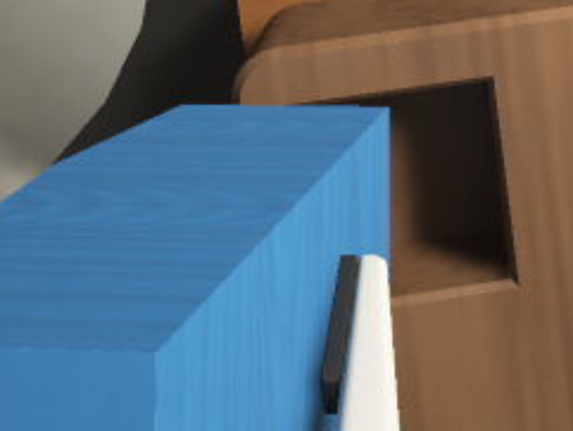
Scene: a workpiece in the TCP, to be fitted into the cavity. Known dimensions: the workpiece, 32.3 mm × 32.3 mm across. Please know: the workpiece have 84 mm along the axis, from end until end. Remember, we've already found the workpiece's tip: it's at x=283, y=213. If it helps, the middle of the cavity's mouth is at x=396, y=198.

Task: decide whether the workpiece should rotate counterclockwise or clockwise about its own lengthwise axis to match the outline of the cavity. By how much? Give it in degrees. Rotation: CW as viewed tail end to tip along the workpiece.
Counterclockwise, 7°
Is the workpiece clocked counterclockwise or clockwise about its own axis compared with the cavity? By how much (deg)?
Clockwise, 7°
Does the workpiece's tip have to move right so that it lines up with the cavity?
Yes
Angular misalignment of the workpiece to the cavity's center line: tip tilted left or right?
Right
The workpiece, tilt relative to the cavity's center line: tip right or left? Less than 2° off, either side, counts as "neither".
Right
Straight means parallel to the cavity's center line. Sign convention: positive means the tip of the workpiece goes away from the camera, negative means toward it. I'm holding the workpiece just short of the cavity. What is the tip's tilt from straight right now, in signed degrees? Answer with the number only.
7
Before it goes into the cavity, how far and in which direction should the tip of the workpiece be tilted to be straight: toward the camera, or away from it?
7° toward the camera
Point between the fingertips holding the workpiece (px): x=199, y=271
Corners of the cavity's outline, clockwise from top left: x=277, y=112, x=487, y=82, x=512, y=282, x=306, y=314
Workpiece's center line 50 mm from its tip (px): x=140, y=362
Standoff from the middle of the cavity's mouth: 7.0 mm
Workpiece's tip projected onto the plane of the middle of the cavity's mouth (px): x=288, y=194
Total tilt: 13°
